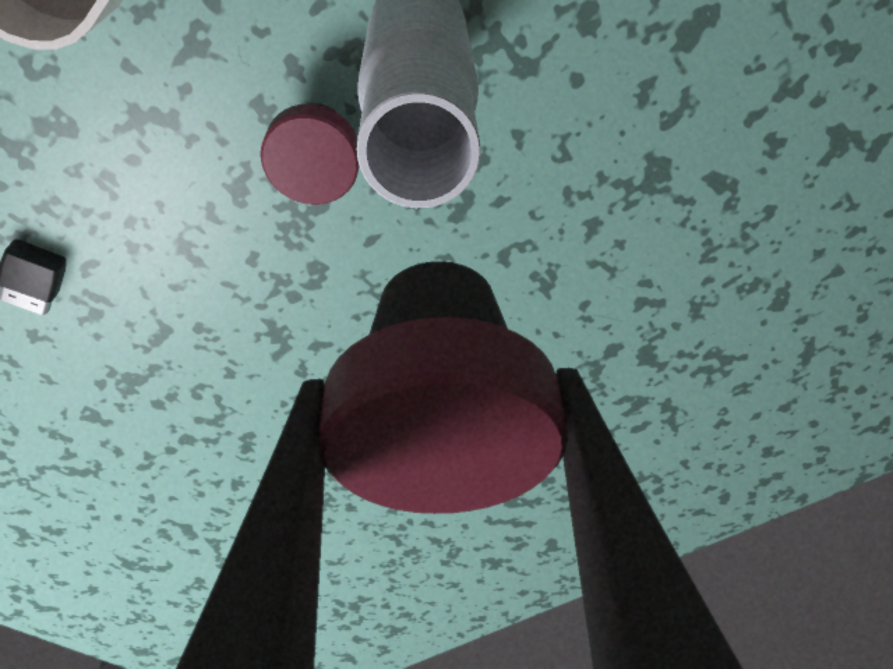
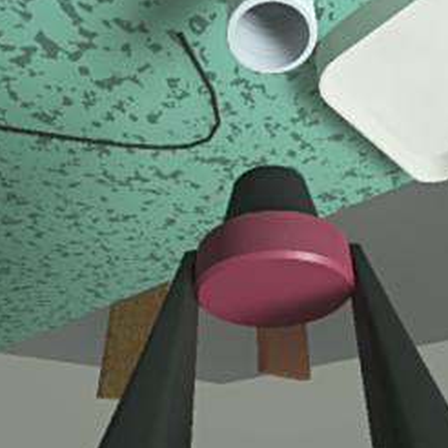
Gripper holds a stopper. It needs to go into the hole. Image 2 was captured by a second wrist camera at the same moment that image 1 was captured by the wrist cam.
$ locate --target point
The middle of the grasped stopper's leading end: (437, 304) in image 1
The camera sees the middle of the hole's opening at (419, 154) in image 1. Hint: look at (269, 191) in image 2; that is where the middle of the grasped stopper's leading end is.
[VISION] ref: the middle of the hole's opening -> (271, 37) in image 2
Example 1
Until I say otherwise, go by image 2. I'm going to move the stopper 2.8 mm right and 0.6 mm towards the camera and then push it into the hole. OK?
Not yet. Swing the stopper's back end 7 deg away from the camera, pivoting on its leading end. Then make that move, and guide it straight in.
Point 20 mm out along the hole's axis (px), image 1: (419, 195)
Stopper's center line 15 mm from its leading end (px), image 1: (440, 374)
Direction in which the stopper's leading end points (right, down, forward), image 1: [-0.04, -0.73, 0.68]
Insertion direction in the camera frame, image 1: [-0.04, -0.65, 0.76]
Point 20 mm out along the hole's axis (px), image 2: (274, 81)
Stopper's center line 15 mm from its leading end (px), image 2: (272, 240)
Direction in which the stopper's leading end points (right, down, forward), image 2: [-0.04, -0.80, 0.60]
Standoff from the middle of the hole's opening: 58.6 mm
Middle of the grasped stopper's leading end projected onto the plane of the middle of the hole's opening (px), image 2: (263, 39)
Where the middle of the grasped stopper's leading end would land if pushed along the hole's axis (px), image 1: (430, 151)
